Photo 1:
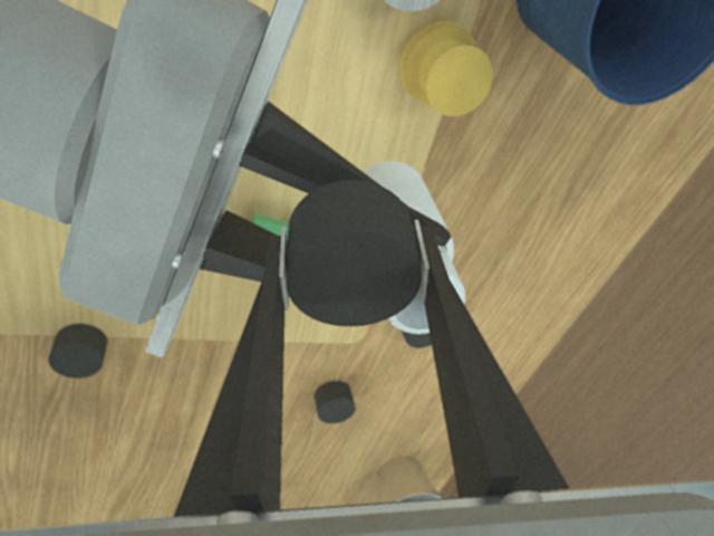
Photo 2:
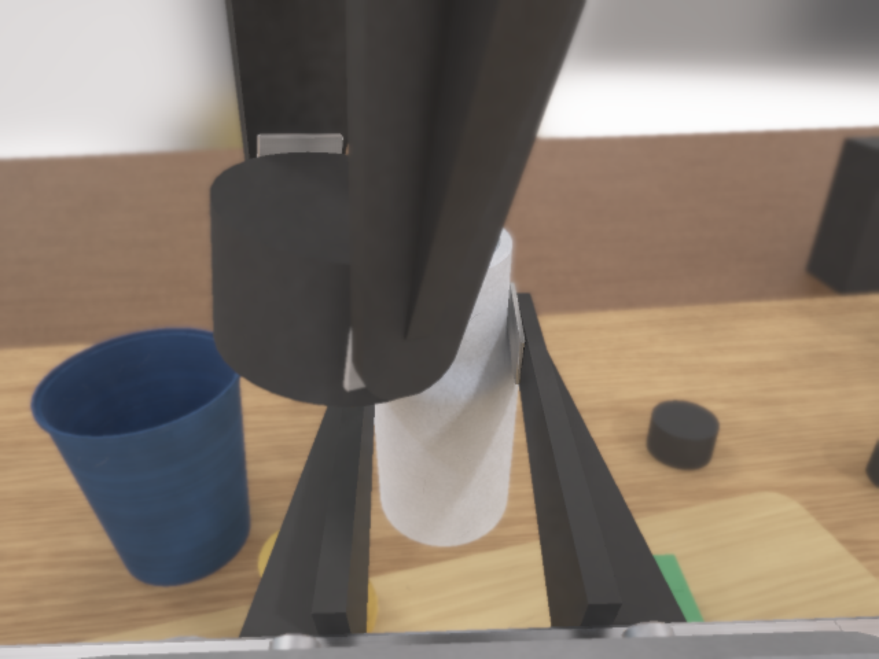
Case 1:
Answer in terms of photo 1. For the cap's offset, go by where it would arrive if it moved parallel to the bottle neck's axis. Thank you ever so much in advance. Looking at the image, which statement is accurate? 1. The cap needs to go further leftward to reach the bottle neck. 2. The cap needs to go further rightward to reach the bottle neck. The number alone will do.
2
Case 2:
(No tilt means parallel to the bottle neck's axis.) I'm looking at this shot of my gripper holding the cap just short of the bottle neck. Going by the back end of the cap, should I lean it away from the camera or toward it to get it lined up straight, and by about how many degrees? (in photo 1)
Toward the camera, 9°
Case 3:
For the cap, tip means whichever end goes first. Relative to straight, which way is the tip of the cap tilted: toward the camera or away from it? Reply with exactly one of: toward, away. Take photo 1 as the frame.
toward
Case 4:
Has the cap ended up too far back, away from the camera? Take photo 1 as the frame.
No
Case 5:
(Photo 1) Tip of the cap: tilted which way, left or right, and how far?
5° to the right
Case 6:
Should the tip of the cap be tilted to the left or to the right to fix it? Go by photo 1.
The tip should be tilted to the left.
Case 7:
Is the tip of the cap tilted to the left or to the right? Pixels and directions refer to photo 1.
The tip is tilted to the right.
